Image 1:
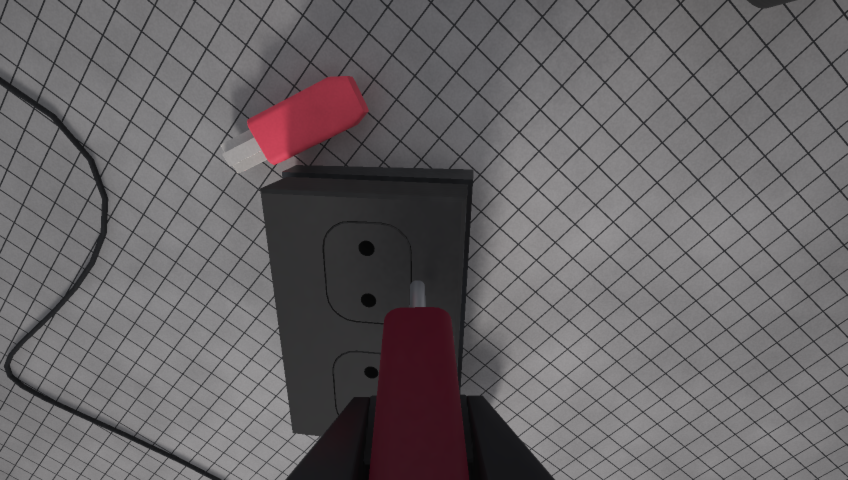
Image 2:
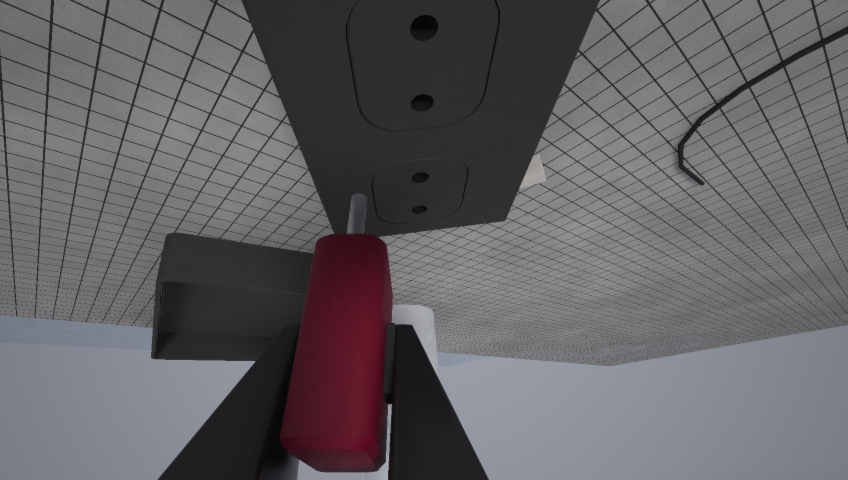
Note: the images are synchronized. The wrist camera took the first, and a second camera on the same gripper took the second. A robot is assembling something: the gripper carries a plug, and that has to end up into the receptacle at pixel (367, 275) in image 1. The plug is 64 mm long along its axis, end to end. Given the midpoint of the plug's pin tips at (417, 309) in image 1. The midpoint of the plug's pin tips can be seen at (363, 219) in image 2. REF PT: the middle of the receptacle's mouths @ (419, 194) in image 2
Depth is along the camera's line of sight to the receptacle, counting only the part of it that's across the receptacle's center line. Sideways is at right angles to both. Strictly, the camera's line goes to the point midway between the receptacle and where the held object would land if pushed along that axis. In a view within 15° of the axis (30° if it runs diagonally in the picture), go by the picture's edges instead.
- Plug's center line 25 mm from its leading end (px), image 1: (418, 373)
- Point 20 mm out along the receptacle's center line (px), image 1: (349, 304)
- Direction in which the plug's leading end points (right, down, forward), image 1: [-0.02, -0.53, 0.85]
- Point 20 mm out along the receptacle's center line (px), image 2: (429, 250)
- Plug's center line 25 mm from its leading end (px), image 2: (355, 294)
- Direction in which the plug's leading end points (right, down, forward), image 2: [-0.01, -0.81, 0.58]
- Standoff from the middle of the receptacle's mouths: 9.9 mm
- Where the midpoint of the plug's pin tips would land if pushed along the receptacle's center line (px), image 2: (360, 191)
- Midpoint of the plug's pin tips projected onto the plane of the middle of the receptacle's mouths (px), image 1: (421, 294)
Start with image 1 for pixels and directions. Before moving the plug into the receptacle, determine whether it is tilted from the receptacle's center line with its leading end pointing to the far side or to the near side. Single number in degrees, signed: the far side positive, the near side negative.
-7
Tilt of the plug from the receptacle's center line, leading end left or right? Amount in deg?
Left, 12°
